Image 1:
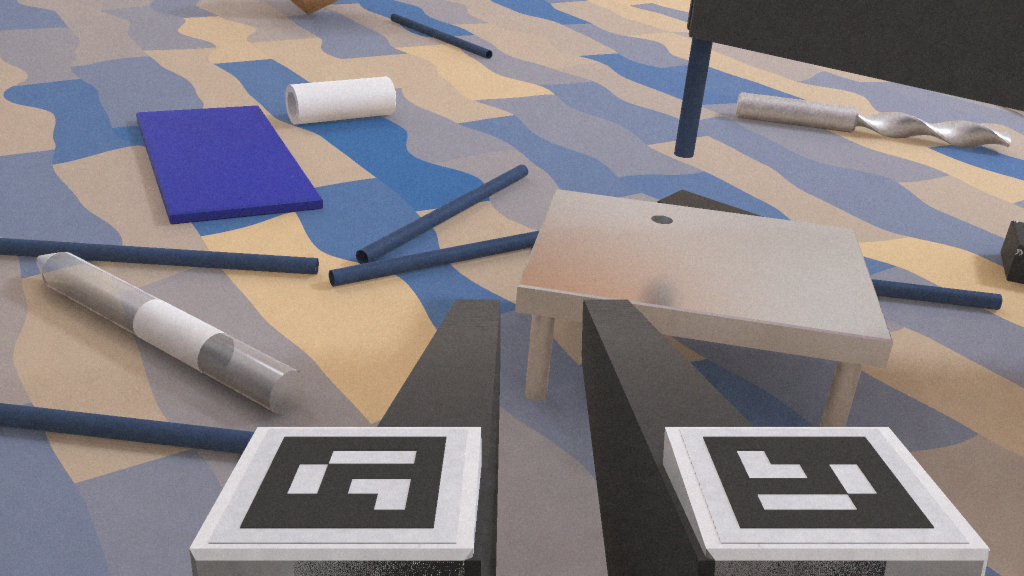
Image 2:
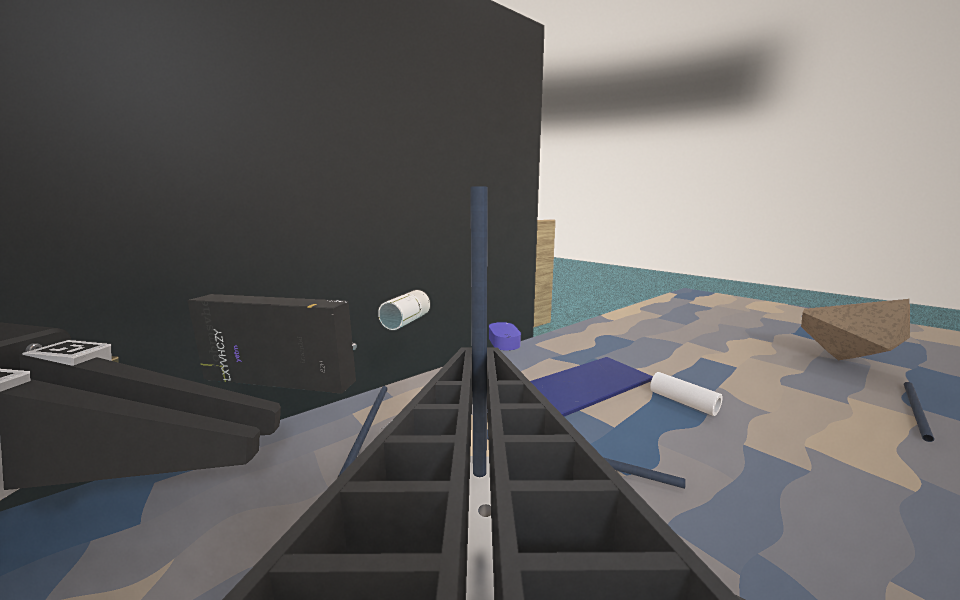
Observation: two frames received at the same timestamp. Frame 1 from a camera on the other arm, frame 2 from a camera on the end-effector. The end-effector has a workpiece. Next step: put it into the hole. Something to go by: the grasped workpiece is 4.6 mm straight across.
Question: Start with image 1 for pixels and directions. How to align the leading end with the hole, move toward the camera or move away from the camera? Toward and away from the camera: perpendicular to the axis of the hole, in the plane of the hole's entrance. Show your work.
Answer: Image 1: leading end at (683, 154), hole at (662, 219)
Image 2: leading end at (479, 472), hole at (485, 510)
Let g be the gap along the axis, d the offset away from image 1's camera, and s the offset to the right in image 1
s ≈ 2.6 mm
In image 1 it looks 15.8 mm out along the axis: 0.92 g + 0.38 d = 15.8
In image 2 it looks -2.0 mm across the axis (right is positive): 1.0 d - 0.07 s = -2.0
Solving: g = 17.9 mm, d = -1.8 mm
So: away

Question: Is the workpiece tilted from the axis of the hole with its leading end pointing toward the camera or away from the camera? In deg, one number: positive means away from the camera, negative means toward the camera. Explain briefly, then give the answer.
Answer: Leading end at (683, 154)
20 mm back along its center line: (697, 70)
If it were straight, that would be at (697, 70)
The difference has a component of 0.0 px away from the camera
At about 1.07 px/mm, that's 0.0 / 1.07 = 0.0 mm
Its rear end leans asin(0.0 / 20) = 0° that way
So: 0

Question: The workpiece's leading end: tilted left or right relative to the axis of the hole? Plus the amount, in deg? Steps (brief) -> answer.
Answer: Leading end at (683, 154)
20 mm back along its center line: (697, 70)
If it were straight, that would be at (697, 70)
The difference has a component of 0.0 px left
At about 4.48 px/mm, that's 0.0 / 4.48 = 0.0 mm
Its rear end leans asin(0.0 / 20) = 0° that way
So: 0°

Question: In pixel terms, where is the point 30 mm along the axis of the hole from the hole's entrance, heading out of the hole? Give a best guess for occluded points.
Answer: (680, 101)

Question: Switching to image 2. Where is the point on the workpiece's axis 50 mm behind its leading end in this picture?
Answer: (479, 328)

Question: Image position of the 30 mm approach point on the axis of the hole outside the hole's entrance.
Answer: (485, 435)

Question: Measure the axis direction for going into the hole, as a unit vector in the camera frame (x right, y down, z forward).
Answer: [0.00, 0.97, 0.24]

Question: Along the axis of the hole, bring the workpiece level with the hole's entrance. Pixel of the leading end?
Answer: (479, 516)

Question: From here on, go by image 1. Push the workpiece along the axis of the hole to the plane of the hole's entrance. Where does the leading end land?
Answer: (672, 224)
